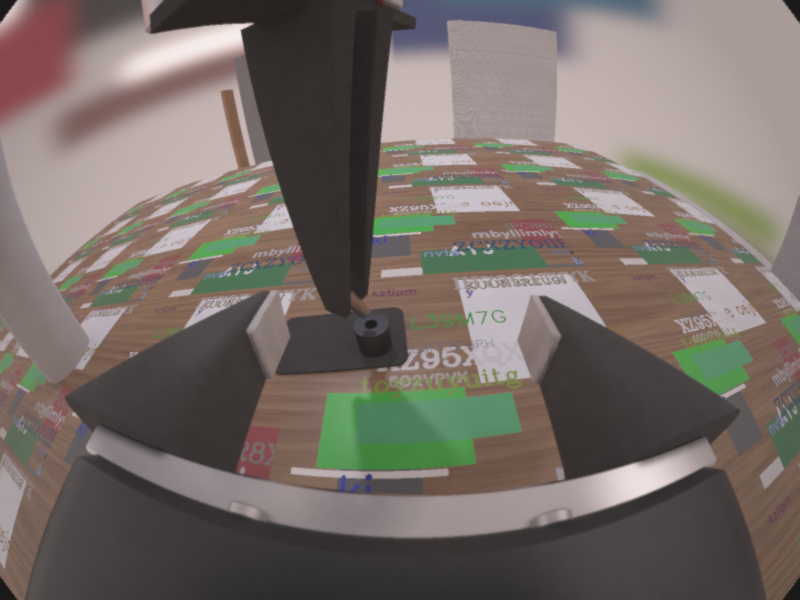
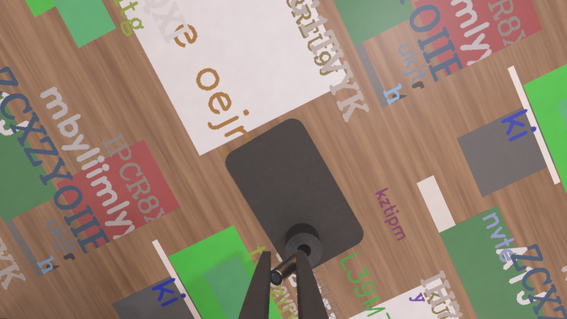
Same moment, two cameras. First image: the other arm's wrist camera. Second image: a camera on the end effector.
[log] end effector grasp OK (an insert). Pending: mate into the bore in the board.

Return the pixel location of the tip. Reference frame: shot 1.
x=363, y=312
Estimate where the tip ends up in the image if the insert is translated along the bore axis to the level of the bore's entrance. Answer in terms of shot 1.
x=366, y=326
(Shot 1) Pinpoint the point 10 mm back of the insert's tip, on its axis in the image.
x=355, y=303
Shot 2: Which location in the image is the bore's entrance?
x=303, y=250
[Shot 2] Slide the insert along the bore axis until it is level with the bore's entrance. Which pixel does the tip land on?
x=299, y=248
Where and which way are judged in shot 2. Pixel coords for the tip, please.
x=300, y=256
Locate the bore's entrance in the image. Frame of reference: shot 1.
x=371, y=324
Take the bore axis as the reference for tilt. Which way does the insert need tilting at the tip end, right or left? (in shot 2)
Left
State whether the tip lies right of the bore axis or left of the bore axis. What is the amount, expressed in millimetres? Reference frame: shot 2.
left, 2 mm
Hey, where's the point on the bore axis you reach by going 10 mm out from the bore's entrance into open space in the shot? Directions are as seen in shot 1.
x=367, y=309
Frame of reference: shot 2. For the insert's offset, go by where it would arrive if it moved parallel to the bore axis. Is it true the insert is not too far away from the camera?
Yes
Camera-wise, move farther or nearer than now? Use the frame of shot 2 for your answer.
Farther
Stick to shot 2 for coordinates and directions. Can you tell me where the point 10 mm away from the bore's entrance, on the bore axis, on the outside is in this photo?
x=305, y=259
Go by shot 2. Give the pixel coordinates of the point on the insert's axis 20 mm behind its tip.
x=279, y=274
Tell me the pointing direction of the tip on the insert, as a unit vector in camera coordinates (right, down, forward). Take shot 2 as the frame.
[0.46, -0.12, 0.88]
